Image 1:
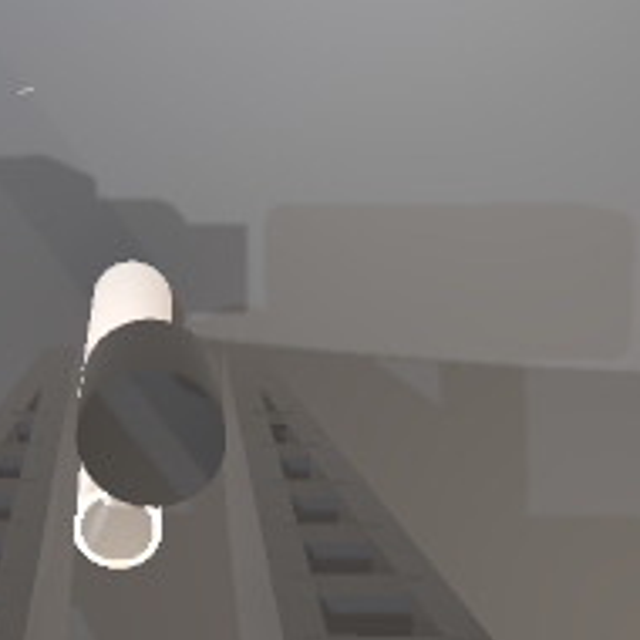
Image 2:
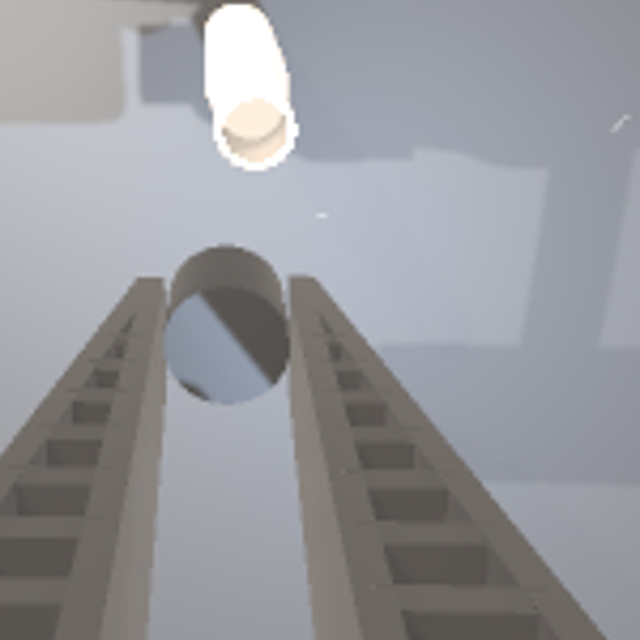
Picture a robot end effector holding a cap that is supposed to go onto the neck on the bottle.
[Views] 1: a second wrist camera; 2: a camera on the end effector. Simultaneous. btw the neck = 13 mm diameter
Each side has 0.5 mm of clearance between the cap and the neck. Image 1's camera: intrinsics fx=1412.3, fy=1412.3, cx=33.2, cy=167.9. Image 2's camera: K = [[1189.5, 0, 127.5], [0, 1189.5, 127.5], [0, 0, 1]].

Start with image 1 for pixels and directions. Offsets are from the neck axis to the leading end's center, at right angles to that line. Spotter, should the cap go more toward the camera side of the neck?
No
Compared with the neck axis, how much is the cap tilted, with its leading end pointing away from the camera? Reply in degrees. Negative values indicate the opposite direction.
+1
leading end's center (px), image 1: (150,382)
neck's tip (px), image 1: (117,528)
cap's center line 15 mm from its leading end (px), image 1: (150,428)
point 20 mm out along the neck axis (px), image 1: (112,602)
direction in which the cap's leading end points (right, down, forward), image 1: [0.08, -0.23, 0.97]
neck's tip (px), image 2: (255,130)
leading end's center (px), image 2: (226,299)
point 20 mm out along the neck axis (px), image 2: (261,161)
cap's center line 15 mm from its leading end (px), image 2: (226,337)
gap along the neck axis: 7.8 mm
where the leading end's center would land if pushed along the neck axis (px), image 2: (225,282)
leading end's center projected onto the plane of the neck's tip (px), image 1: (150,361)
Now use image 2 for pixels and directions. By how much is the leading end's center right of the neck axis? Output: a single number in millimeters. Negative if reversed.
-7.5
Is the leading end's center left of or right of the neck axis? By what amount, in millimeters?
left, 7.5 mm
